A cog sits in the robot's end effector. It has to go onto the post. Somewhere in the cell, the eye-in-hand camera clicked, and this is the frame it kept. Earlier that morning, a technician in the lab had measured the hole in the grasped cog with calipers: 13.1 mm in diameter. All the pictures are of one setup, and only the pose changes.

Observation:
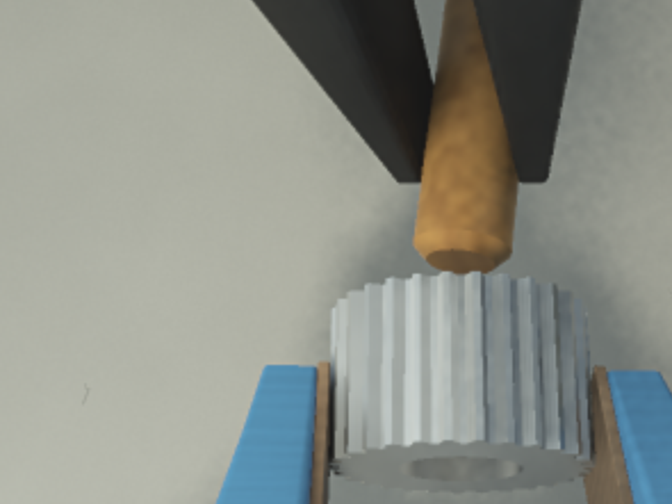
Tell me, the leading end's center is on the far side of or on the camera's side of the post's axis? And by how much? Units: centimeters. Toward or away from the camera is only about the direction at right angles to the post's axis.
0.6 cm to the camera's side

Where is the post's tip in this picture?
(460, 262)

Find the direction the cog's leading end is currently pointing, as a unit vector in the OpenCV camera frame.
[0.02, -0.92, 0.38]

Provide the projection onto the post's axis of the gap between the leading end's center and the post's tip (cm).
0.8

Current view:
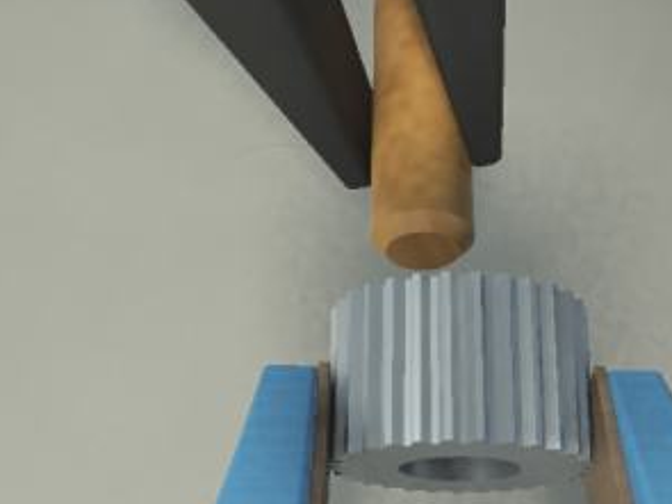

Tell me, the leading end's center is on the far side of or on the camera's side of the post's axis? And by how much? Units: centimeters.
0.3 cm to the far side

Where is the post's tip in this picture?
(422, 251)

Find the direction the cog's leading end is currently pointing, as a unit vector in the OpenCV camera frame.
[0.02, -0.92, 0.38]

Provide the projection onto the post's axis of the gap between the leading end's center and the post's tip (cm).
0.6

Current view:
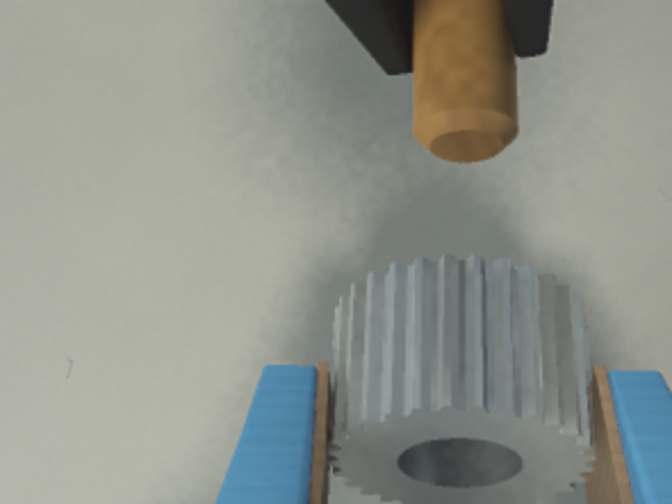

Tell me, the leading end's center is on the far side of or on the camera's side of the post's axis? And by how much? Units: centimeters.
0.9 cm to the far side

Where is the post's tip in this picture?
(466, 146)

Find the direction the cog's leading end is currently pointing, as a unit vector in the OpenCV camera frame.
[0.04, -0.83, 0.56]

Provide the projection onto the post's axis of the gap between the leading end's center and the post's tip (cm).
1.7
